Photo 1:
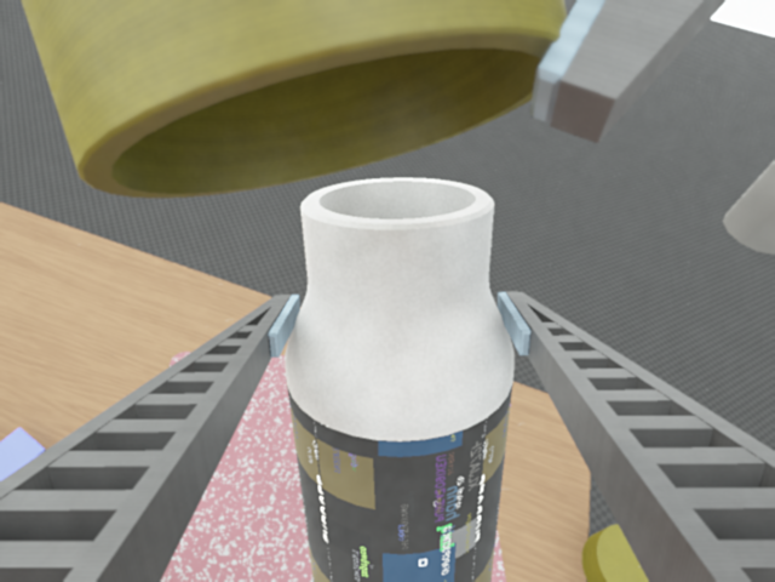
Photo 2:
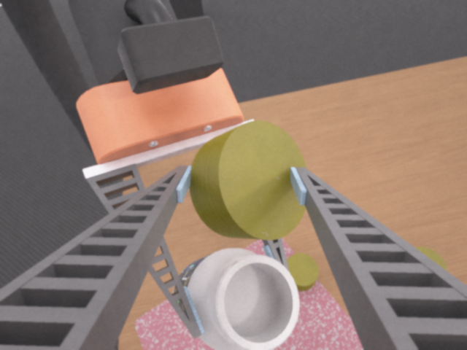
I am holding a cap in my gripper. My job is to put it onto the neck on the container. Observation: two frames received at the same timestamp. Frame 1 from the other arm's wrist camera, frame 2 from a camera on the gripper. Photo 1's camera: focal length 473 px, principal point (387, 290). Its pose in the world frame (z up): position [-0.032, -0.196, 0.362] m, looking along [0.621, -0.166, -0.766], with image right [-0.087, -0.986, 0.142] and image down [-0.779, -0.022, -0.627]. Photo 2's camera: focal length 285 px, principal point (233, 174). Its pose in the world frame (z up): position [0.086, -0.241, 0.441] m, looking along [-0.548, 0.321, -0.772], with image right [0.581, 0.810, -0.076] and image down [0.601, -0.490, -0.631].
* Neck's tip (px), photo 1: (396, 197)
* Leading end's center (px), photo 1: (336, 141)
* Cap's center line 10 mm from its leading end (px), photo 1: (312, 48)
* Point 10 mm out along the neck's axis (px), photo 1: (396, 153)
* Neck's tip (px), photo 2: (259, 300)
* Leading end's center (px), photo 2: (235, 185)
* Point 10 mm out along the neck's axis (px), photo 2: (267, 302)
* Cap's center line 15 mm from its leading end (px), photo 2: (255, 181)
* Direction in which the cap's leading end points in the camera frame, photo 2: [-0.58, 0.14, 0.80]
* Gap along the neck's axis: 19.9 mm
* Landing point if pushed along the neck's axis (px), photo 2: (224, 196)
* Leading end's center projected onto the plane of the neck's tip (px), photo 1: (347, 301)
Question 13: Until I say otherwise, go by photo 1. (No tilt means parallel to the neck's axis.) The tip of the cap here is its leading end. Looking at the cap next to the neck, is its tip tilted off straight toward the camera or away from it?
Its tip is tilted off toward the camera.
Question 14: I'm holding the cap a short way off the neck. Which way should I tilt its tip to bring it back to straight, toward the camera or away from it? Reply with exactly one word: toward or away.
away
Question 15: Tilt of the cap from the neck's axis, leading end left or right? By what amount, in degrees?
12.6° right
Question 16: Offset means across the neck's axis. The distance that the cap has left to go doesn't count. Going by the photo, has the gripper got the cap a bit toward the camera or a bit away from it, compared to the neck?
A bit toward the camera, 55.0 mm.
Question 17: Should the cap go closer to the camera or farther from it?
Farther
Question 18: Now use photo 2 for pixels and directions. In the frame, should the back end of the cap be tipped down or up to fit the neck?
up
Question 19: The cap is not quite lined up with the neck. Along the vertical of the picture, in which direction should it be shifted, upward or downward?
Downward
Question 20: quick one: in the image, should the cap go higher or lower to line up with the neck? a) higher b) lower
b
